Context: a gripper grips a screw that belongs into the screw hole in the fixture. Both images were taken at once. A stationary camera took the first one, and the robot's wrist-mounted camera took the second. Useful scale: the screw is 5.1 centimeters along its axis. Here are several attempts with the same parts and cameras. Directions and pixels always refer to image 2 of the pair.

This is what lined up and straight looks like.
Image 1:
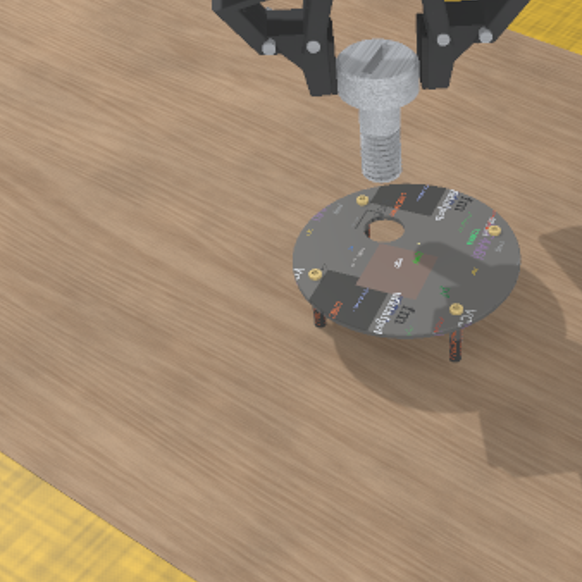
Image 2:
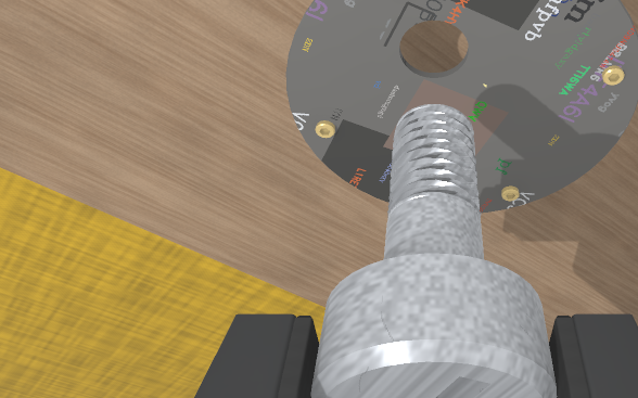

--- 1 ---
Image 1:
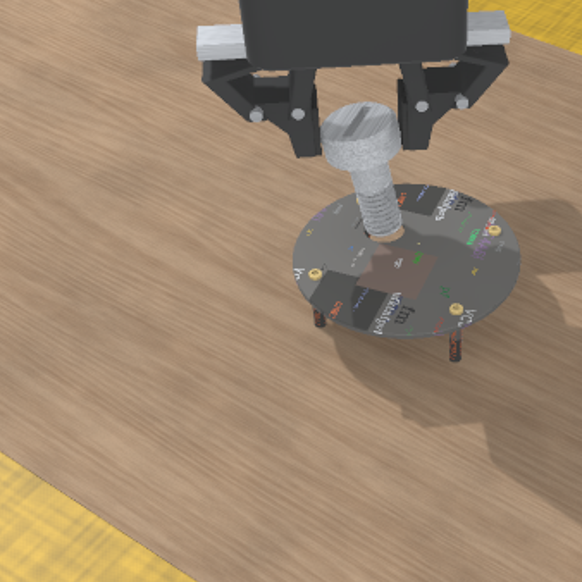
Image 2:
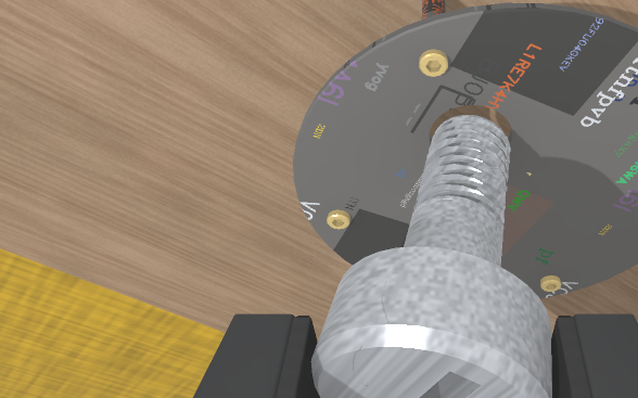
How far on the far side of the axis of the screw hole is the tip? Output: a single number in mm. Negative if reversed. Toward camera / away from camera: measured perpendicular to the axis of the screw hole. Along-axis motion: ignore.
0
